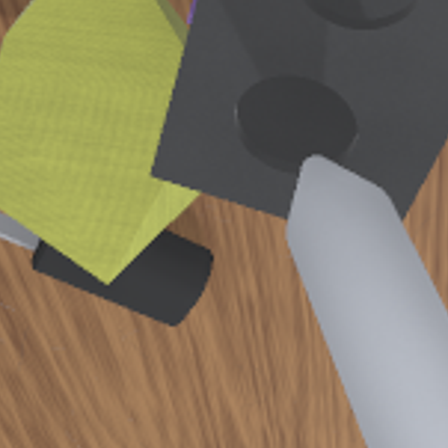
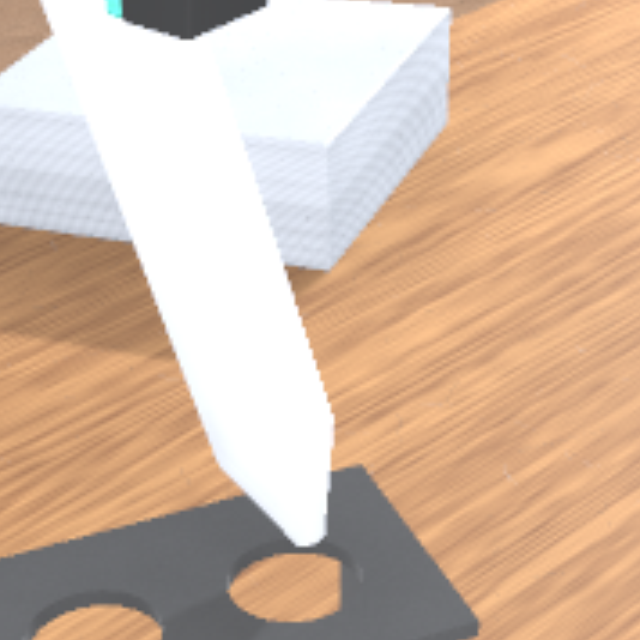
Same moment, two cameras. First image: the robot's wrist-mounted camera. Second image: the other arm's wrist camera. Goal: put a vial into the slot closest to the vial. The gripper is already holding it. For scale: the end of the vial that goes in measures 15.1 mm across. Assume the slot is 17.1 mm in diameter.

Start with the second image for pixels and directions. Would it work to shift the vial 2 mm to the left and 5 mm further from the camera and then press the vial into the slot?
Not yet. That move goes the wrong way. Tilt the vial's back end 16° to the right and 14° nearer to the camera, pivoting on its tip. Move the vial 2 mm to the left and 5 mm nearer to the camera. Then push it straight in.
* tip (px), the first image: (314, 166)
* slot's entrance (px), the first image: (296, 127)
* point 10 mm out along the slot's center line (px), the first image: (288, 174)
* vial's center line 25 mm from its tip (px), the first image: (365, 280)
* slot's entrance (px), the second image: (294, 578)
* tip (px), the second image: (310, 539)
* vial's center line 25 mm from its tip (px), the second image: (243, 350)
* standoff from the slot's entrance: 2 mm
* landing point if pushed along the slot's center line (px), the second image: (311, 552)
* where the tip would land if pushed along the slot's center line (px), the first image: (316, 157)
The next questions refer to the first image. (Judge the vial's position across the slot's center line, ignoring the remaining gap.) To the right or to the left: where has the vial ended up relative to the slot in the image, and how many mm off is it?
To the right, 3 mm
